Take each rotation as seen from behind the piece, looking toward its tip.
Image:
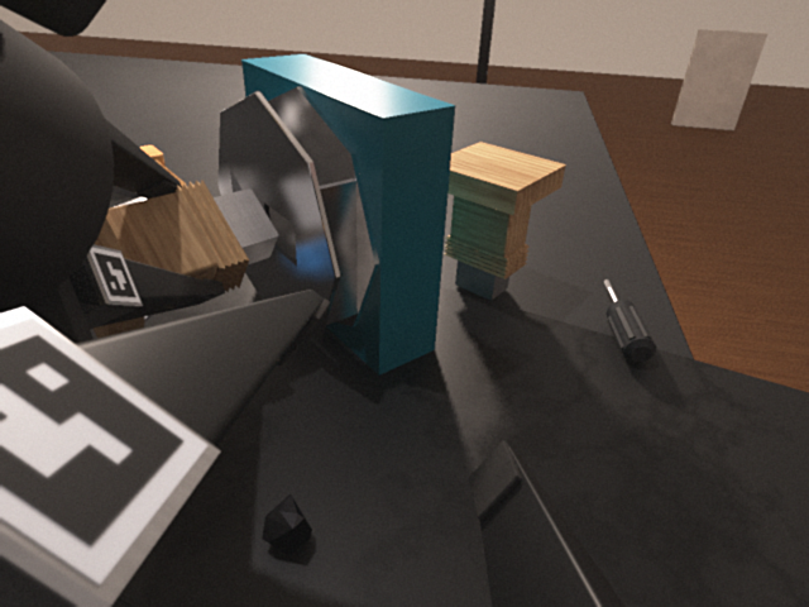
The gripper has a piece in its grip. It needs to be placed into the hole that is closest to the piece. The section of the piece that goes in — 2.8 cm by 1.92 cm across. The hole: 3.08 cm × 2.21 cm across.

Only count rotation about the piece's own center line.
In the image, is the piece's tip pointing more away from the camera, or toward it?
Away
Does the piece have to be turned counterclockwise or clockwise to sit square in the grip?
Clockwise
